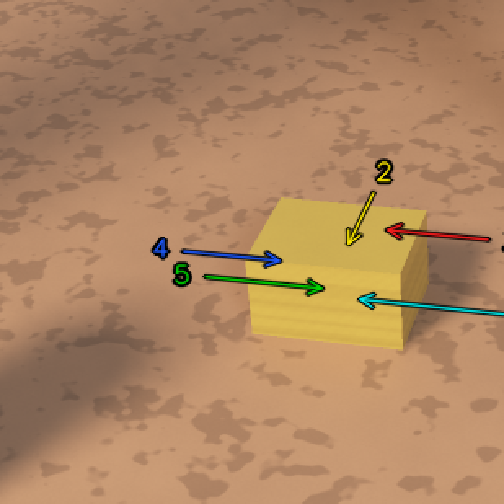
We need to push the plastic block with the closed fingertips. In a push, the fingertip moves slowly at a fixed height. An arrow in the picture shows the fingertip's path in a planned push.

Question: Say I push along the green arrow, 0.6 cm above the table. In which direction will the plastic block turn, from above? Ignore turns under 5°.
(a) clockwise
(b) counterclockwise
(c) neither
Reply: c
